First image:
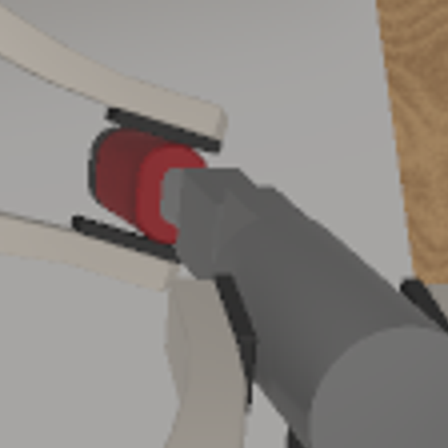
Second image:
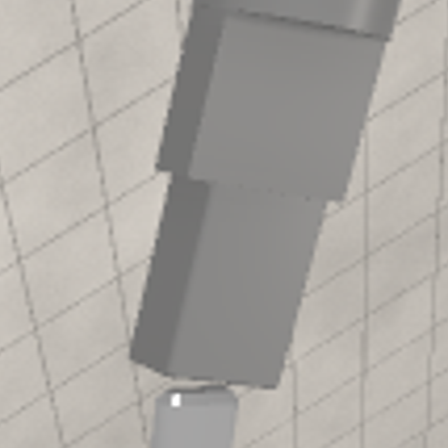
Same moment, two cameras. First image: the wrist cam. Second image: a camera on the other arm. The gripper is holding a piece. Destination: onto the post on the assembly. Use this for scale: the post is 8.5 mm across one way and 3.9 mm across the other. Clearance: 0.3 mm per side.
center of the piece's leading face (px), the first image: (207, 212)
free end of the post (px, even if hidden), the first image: (205, 210)
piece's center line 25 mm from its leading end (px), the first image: (259, 267)
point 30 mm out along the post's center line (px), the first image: (253, 233)
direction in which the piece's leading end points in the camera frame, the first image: [-0.11, -0.32, 0.94]
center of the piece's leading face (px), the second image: (201, 374)
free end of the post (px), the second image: (198, 389)
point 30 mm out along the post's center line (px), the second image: (238, 73)
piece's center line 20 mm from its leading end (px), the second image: (253, 167)
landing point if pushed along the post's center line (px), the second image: (200, 389)
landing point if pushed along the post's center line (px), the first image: (205, 211)
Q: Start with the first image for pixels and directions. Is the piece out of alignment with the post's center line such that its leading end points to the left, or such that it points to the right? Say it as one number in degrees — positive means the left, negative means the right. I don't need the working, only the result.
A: +4.0
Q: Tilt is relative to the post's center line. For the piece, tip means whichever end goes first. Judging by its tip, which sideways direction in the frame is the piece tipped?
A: Left
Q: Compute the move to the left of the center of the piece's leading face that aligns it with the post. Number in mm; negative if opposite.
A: 0.0
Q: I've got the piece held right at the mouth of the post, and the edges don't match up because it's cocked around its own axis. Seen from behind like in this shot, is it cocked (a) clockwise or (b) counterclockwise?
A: b
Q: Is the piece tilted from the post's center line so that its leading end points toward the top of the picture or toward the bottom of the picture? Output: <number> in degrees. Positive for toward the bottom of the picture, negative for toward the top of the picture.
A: -10.5
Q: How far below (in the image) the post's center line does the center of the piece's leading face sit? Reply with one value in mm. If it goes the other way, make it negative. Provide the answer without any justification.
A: +0.1
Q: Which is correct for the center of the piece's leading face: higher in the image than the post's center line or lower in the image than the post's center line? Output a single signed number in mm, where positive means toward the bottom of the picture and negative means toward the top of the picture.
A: +0.1
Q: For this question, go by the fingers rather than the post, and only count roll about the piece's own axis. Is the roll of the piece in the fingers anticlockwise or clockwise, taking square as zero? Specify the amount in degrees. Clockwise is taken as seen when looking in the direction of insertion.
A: 1.0 degrees clockwise
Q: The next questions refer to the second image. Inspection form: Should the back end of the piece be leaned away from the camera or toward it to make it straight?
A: The back end should be leaned 9.1° toward the camera.
